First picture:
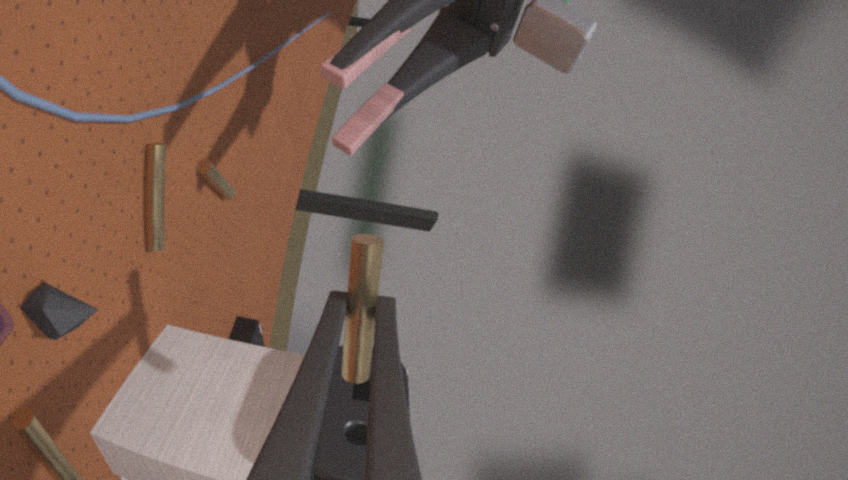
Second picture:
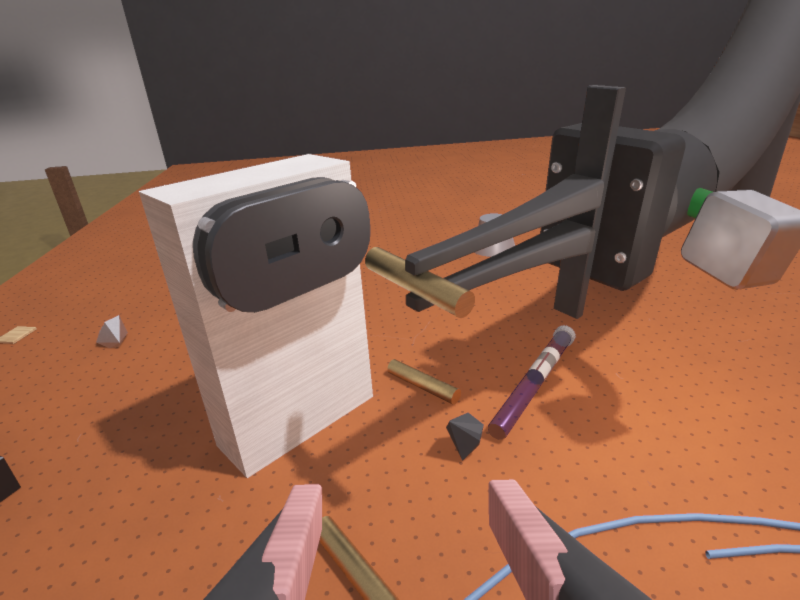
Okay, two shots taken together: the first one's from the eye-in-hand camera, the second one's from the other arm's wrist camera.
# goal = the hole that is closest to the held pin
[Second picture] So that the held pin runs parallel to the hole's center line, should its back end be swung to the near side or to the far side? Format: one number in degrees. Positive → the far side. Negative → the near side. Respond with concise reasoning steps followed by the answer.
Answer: Tip at [374, 258]
30 mm back along its center line: [427, 285]
If it were straight, that would be at [432, 279]
The difference has a component of 2.8 px to the near side
At about 1.77 px/mm, that's 2.8 / 1.77 = 1.6 mm
Its back end leans asin(1.6 / 30) = 3° that way, so its tip points to the far side
Final answer: 3
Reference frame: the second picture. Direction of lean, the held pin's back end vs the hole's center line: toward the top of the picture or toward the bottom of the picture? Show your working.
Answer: Tip at [374, 258]
30 mm back along its center line: [427, 285]
If it were straight, that would be at [432, 279]
The difference has a component of 7.5 px toward the bottom of the picture
At about 2.89 px/mm, that's 7.5 / 2.89 = 2.6 mm
Its back end leans asin(2.6 / 30) = 5° that way, so its tip points toward the top of the picture
Final answer: Down
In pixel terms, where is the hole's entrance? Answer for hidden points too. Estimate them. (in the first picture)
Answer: [358, 432]
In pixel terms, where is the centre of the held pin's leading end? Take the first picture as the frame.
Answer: [355, 374]
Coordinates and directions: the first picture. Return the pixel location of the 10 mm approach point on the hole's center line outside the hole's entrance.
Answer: [361, 416]
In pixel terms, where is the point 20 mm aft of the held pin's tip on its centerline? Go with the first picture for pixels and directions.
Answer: [359, 324]
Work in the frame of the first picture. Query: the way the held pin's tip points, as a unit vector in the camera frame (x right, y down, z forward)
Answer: [-0.14, 0.94, 0.31]
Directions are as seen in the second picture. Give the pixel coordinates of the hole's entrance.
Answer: [332, 231]
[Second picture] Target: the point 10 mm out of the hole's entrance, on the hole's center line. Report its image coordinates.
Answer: [347, 236]
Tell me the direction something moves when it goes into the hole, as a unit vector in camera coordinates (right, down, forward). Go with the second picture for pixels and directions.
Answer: [-0.70, -0.30, 0.65]
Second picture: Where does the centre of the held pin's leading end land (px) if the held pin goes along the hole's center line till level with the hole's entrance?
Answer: [329, 242]
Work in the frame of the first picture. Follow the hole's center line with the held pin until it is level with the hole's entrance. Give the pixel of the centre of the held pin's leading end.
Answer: [348, 426]
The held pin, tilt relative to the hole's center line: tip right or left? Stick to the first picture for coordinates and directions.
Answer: Right
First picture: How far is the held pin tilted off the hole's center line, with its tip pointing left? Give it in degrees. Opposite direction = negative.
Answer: -3
